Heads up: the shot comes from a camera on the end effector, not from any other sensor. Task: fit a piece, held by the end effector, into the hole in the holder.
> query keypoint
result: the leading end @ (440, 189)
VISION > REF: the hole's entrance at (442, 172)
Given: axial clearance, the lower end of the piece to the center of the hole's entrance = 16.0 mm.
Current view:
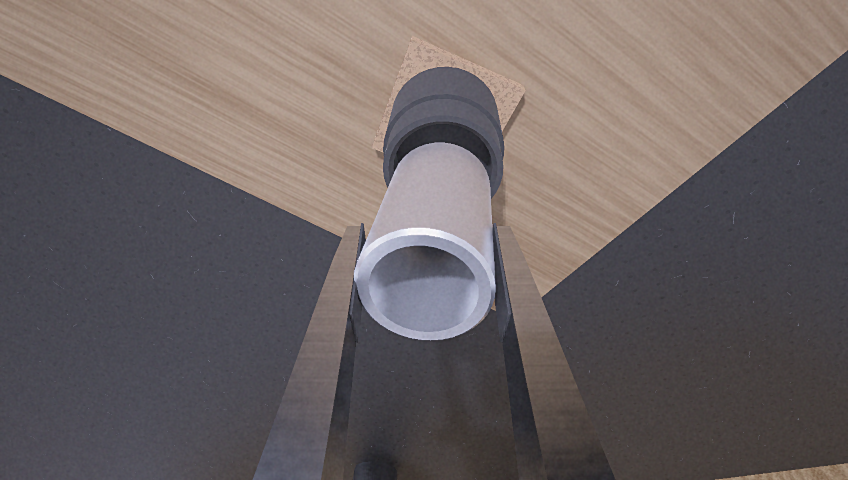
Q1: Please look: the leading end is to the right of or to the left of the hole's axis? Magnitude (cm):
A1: 0.06 cm left

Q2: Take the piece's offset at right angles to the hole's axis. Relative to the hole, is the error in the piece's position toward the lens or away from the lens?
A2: Toward the lens

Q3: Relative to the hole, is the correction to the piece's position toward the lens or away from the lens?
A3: Away from the lens

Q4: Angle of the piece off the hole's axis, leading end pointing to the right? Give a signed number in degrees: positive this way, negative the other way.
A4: 3

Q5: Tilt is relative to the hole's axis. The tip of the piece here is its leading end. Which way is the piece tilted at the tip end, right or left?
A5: Right

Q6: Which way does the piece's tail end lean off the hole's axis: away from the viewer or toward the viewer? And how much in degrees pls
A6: 8° toward

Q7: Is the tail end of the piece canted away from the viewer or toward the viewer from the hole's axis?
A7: toward
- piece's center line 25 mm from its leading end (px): (435, 220)
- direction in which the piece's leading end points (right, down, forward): [0.12, -0.53, 0.84]
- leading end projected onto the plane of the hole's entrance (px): (441, 169)
